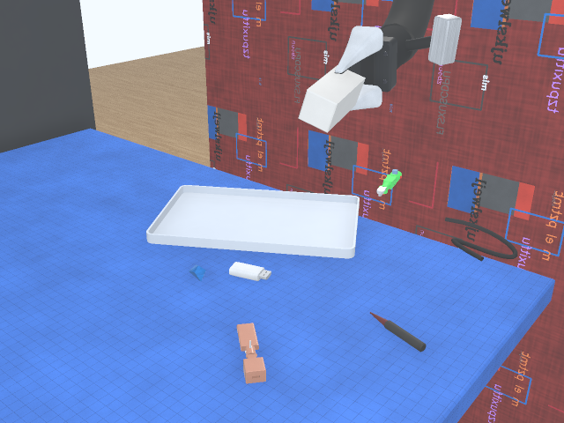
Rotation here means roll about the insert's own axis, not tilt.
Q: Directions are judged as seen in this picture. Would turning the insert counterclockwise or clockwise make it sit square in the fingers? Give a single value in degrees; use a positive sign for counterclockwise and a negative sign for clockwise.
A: 20

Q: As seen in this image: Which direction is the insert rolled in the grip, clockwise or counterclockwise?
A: clockwise

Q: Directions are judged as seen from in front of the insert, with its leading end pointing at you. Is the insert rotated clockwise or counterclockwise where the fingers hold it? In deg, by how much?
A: clockwise, 20°
